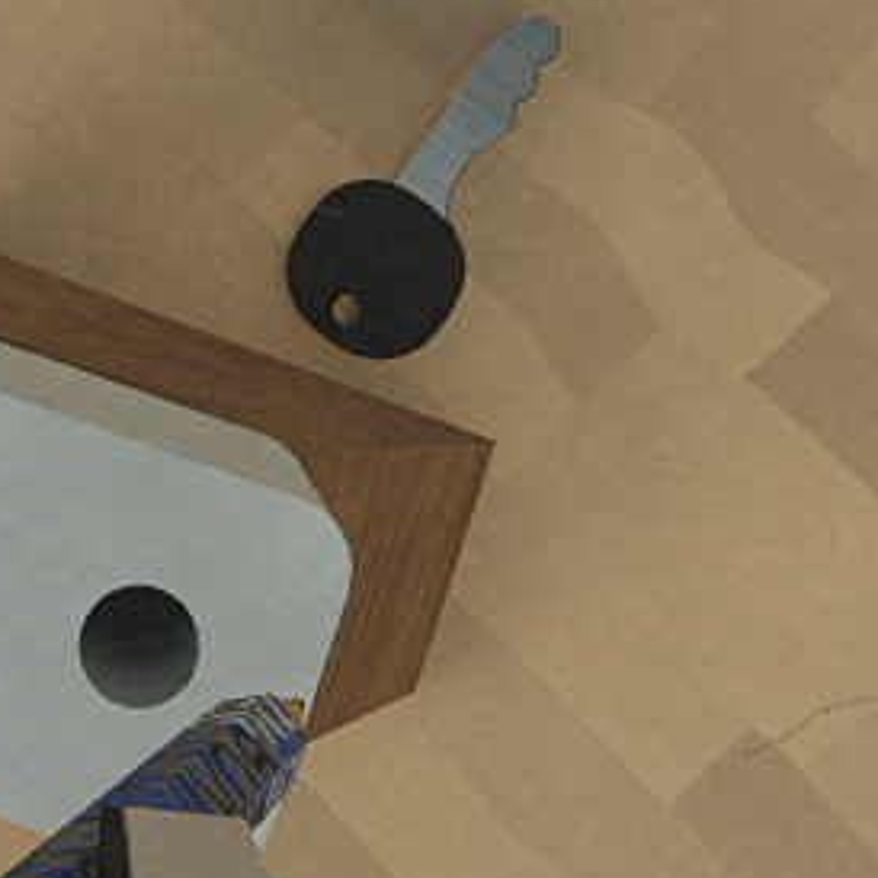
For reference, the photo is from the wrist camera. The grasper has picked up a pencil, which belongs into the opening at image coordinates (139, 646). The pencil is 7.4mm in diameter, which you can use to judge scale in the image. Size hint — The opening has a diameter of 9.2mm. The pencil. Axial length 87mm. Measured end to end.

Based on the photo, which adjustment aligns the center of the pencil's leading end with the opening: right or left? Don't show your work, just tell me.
left
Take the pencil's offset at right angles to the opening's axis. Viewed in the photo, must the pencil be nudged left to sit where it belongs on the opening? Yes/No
Yes
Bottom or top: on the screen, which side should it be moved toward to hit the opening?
top
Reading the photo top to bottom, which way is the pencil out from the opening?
Toward the bottom
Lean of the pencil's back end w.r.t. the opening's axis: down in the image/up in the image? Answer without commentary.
up
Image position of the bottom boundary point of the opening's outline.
[139, 708]
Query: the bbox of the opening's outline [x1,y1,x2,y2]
[78, 584, 199, 708]
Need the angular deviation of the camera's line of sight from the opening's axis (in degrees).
12°
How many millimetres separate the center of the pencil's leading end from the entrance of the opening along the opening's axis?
Hard to tell when looking along the axis: about 0 to 22 mm. A side view would settle it.
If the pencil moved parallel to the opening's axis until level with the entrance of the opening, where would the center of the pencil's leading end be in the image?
[291, 683]
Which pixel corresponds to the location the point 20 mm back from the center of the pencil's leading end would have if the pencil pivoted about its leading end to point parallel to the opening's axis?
[326, 774]
